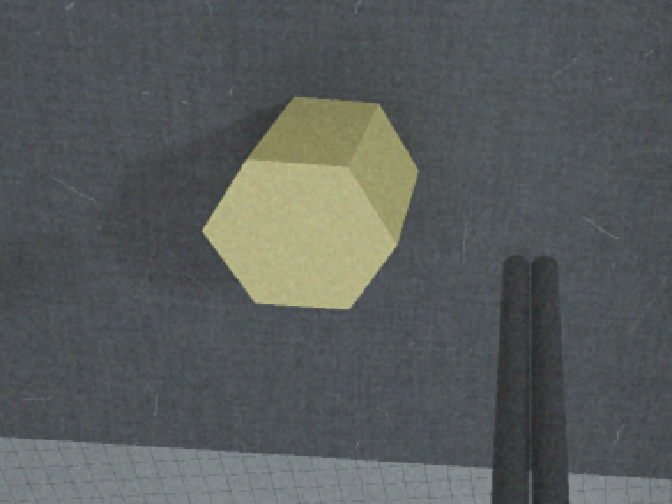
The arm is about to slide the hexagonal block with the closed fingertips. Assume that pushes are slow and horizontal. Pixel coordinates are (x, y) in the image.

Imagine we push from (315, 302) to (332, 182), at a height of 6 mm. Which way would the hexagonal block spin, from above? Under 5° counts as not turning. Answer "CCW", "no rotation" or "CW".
no rotation

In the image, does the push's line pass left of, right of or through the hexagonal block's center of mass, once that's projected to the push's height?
Through it

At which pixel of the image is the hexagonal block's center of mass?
(320, 198)

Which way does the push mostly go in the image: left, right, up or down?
up
